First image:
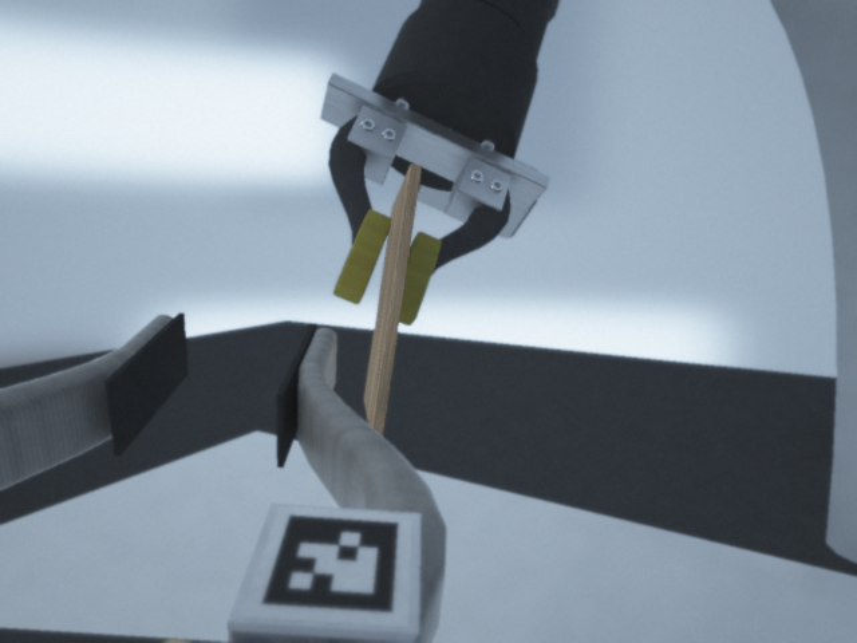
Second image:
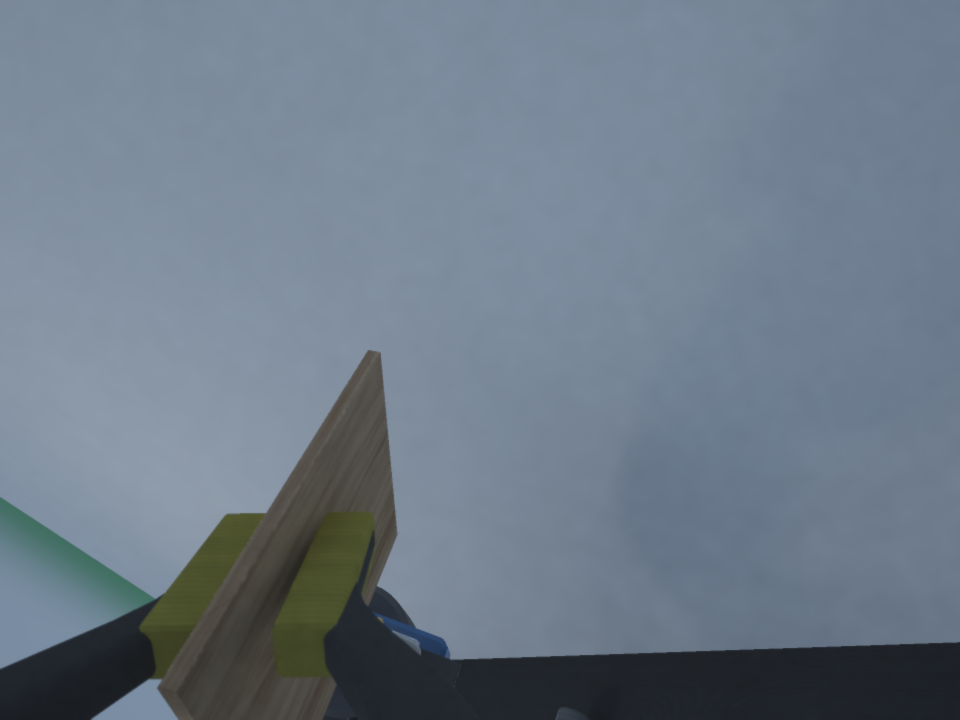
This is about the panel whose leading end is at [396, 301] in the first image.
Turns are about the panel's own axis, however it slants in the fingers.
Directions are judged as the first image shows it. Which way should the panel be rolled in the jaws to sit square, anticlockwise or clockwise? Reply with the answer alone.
Clockwise
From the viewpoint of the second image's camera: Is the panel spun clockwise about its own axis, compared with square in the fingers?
Yes
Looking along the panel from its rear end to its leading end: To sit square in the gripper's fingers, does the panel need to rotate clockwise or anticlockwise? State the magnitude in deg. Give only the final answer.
Anticlockwise, 14°
